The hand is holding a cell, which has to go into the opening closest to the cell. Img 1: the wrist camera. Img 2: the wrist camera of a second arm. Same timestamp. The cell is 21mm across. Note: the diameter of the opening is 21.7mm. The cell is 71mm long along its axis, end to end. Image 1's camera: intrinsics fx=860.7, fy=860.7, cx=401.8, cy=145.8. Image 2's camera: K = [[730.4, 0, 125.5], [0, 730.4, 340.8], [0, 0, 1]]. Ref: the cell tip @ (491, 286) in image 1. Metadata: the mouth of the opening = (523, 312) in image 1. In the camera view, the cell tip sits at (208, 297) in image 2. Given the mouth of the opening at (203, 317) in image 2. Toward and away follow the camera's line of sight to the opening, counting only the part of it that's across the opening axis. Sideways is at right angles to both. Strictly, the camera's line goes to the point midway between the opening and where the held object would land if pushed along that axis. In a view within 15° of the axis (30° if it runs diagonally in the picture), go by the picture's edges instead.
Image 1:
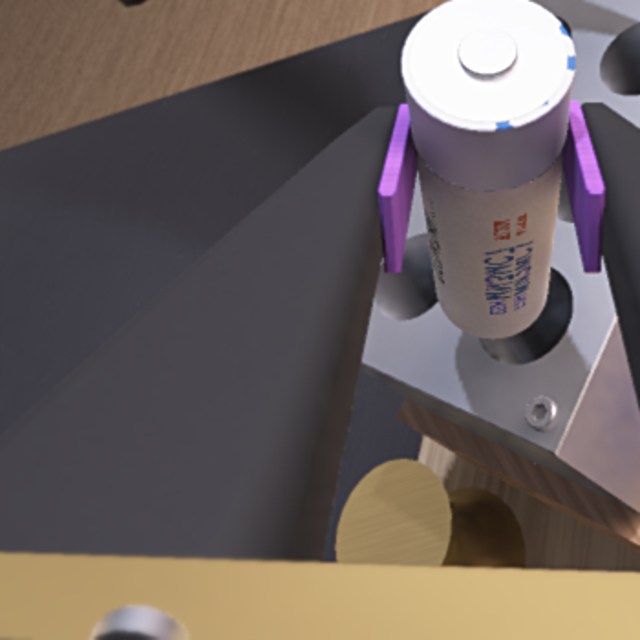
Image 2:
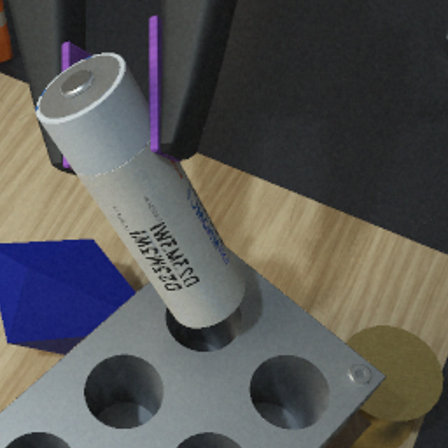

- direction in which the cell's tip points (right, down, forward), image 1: [0.09, 0.53, 0.84]
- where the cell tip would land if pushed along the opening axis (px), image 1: (522, 313)
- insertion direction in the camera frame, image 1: [0.57, 0.54, 0.63]
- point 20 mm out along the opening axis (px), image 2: (210, 282)
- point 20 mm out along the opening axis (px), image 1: (471, 267)
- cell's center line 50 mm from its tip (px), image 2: (123, 159)
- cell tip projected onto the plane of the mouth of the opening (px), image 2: (204, 317)
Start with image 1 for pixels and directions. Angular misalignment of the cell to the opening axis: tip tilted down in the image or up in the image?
down
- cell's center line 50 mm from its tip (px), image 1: (489, 145)
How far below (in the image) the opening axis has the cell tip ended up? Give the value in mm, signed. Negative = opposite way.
0.2
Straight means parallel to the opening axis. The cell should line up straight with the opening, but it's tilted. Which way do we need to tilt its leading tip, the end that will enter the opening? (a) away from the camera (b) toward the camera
b
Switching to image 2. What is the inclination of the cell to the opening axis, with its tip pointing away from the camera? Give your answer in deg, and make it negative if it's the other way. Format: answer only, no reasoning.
-9
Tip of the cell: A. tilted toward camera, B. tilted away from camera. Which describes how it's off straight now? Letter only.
A
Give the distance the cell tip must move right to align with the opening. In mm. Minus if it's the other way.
-0.3
